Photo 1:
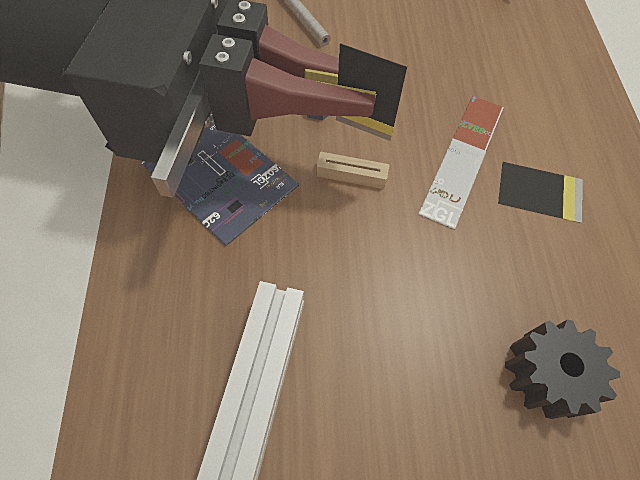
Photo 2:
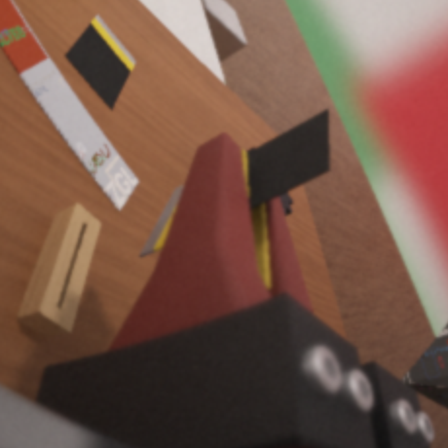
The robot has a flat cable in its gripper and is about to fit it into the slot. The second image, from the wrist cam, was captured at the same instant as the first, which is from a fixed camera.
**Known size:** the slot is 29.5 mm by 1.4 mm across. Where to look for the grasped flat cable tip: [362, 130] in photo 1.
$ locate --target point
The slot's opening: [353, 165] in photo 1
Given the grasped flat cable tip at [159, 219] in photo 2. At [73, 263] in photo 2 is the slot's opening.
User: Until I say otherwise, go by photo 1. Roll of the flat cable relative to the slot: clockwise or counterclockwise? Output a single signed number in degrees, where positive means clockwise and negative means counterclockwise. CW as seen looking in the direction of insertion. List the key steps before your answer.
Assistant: Across its tip, its midline runs from [337, 120] to [389, 140]
Matched to the slot, that would run from [334, 125] to [391, 134]
So it's rolled about 15° clockwise
Answer: 15
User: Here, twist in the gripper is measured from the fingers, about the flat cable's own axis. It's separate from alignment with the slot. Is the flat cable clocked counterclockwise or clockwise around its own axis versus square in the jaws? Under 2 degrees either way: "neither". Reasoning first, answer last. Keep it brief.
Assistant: Across its tip, its midline runs from [337, 120] to [389, 140]
Square in the fingers, that would run from [334, 125] to [391, 134]
So it's rolled about 15° clockwise
Answer: Clockwise
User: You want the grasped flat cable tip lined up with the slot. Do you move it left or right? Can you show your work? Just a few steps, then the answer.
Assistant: Tip at [362, 130], slot at [353, 165]
Gap along the axis ≈ 29.4 mm
Pushed straight in, it lands at [356, 166]
Its miss has a component of 3.9 px right
Scale that way ≈ 1.87 px/mm
Offset = 3.9 / 1.87 = 2.1 mm
Answer: Left
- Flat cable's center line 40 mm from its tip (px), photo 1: [371, 64]
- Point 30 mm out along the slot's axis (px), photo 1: [358, 128]
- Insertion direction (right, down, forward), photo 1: [-0.02, 0.44, 0.90]
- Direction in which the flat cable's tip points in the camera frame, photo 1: [0.00, 0.44, 0.90]
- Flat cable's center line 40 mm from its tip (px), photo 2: [310, 145]
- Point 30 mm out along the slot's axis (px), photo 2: [160, 225]
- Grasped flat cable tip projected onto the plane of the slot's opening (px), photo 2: [75, 257]
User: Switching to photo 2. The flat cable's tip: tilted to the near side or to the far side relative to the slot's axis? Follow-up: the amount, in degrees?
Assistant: Far side, 1 degree
